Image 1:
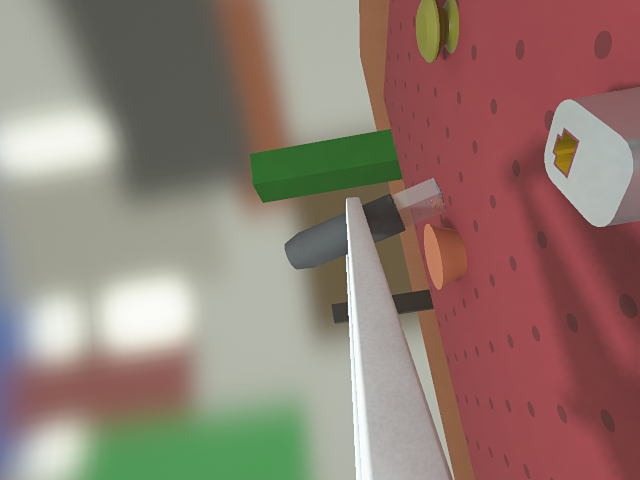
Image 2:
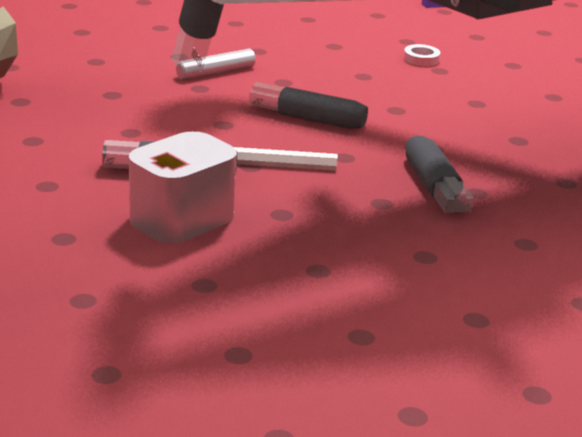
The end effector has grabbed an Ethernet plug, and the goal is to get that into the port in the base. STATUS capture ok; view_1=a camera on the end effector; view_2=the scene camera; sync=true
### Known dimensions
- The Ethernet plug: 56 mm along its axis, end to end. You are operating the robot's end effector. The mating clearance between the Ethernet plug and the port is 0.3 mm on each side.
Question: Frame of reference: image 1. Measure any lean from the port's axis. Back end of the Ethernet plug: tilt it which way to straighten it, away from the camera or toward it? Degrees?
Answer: Toward the camera, 8°
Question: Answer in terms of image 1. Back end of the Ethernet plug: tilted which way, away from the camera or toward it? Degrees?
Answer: Away from the camera, 8°
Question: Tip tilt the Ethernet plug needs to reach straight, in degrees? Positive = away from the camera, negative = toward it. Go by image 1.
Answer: +8°
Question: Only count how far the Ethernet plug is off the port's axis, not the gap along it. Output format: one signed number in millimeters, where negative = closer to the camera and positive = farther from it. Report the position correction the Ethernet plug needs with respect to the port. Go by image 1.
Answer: -1.6
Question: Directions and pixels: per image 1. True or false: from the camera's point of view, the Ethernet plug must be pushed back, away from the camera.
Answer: False
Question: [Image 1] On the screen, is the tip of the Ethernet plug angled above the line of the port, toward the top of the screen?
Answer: Yes
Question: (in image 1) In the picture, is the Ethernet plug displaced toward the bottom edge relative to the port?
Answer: Yes
